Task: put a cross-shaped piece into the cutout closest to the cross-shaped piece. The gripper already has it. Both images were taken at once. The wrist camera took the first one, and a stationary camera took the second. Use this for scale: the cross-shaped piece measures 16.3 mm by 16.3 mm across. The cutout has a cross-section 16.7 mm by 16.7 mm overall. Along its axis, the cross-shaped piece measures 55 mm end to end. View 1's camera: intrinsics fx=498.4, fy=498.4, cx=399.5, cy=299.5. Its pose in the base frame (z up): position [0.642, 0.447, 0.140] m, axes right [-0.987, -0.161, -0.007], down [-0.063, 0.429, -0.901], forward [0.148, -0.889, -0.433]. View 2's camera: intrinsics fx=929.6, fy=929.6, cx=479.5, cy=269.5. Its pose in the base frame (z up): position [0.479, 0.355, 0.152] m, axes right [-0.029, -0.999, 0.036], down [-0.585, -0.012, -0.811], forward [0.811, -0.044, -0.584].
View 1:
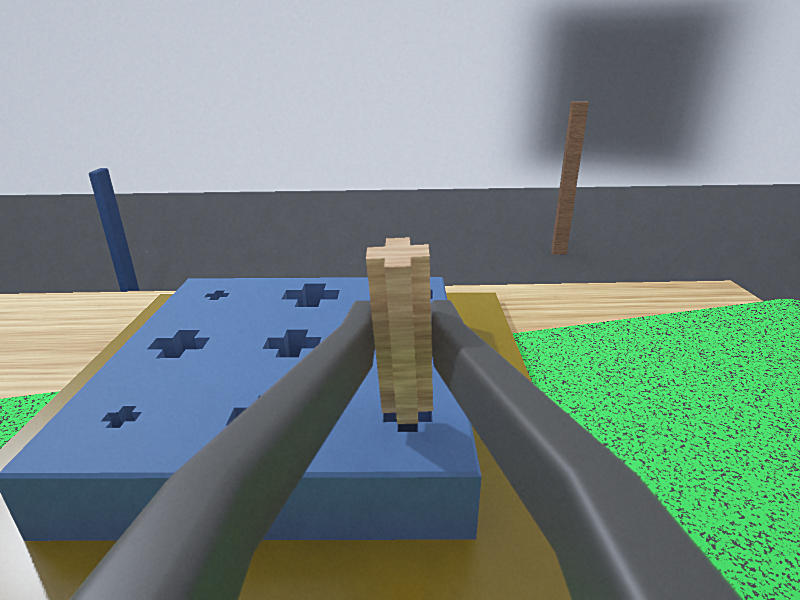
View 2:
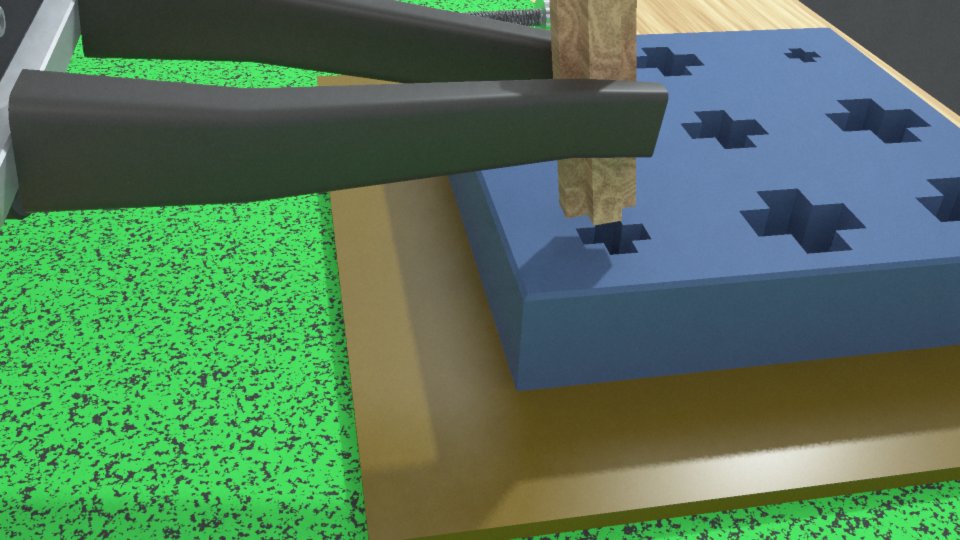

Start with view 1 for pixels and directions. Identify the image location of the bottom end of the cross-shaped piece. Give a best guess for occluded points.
[407, 404]
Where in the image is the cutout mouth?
[407, 415]
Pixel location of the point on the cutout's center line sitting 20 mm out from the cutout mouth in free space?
[407, 365]
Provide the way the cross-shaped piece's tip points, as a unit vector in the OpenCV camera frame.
[0.05, 0.84, 0.54]
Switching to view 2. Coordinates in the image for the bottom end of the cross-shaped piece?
[597, 205]
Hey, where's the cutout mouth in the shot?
[613, 233]
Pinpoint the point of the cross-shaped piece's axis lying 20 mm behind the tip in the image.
[595, 126]
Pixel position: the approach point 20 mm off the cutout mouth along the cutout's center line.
[624, 159]
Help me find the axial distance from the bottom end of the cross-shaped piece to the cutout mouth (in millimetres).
8 mm
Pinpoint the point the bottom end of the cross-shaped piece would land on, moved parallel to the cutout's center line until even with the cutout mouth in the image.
[593, 235]
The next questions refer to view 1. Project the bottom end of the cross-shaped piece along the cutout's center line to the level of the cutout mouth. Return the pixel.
[407, 425]
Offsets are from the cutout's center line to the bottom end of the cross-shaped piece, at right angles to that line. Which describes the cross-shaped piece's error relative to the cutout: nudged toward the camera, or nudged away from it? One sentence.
It's nudged toward the camera.
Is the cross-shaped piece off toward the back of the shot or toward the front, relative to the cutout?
Toward the front
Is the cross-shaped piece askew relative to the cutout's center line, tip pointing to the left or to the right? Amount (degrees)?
Right, 3°
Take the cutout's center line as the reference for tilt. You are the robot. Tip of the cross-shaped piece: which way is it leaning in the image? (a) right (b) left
a
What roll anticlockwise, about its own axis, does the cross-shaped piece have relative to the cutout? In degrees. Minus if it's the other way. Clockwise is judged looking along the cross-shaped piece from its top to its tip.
0
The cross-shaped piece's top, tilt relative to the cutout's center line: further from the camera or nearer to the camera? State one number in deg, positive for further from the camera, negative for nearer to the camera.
-7
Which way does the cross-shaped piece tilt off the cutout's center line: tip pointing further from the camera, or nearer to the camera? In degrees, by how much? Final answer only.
Further, 7°
